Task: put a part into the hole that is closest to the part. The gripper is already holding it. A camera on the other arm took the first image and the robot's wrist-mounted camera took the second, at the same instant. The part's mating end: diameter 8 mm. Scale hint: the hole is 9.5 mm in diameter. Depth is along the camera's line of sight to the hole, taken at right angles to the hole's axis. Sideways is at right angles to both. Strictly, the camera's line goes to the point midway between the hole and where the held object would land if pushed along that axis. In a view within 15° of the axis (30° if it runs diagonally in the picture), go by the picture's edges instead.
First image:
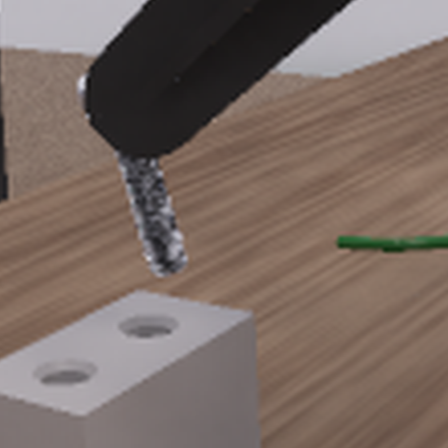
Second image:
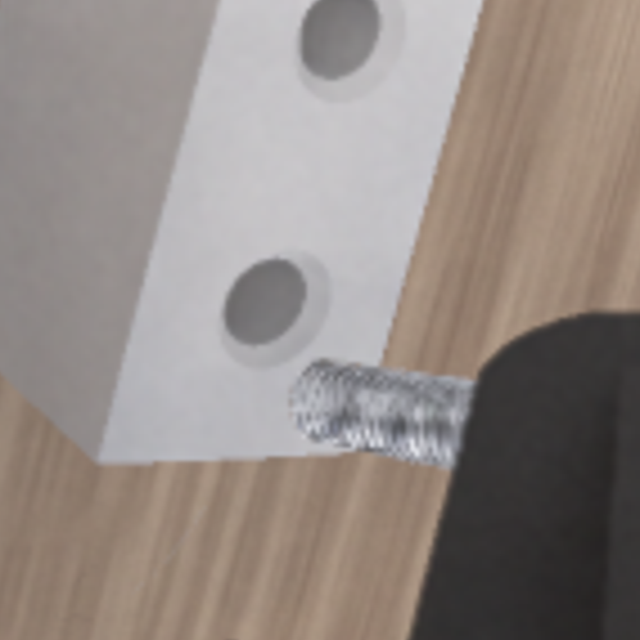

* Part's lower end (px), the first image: [169, 266]
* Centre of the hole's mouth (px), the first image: [149, 325]
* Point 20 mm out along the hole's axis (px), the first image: [143, 233]
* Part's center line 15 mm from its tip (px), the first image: [151, 204]
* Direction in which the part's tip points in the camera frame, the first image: [0.15, 0.84, 0.51]
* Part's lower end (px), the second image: [321, 399]
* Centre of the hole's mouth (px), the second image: [276, 309]
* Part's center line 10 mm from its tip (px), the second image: [402, 414]
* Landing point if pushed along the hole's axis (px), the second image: [237, 340]
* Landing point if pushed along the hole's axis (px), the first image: [172, 323]

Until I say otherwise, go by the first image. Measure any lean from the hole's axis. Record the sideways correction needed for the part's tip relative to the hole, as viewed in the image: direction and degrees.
Left, 12°

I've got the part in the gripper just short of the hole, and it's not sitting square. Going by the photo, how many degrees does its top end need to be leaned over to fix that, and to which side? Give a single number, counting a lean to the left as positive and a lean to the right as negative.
-12°

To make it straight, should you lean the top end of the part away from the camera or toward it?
away
